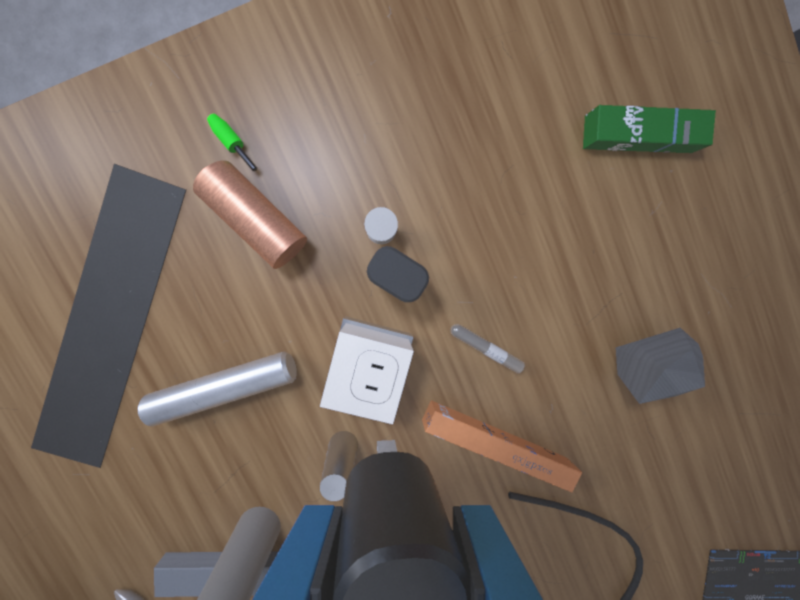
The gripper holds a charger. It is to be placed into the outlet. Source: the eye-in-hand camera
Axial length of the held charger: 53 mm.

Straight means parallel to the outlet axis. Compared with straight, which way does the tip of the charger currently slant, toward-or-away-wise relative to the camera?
Away from the camera
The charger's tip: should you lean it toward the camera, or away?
toward
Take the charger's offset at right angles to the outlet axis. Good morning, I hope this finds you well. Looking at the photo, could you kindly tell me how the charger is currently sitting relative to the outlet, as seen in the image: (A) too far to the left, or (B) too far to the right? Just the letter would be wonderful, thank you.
B
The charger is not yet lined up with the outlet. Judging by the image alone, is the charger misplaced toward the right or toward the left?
Toward the right
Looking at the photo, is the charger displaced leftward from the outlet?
No
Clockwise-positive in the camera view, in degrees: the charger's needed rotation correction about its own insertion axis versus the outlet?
15°
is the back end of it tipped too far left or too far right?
right
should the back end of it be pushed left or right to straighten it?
left
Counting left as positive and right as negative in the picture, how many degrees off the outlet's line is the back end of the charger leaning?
-3°
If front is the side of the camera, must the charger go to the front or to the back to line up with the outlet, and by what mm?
To the front, 6.3 mm.
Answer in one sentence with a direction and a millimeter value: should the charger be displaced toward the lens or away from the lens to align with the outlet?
It should be displaced 6.3 mm toward the lens.
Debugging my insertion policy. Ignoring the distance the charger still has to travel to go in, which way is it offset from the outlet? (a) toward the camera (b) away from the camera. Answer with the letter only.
b
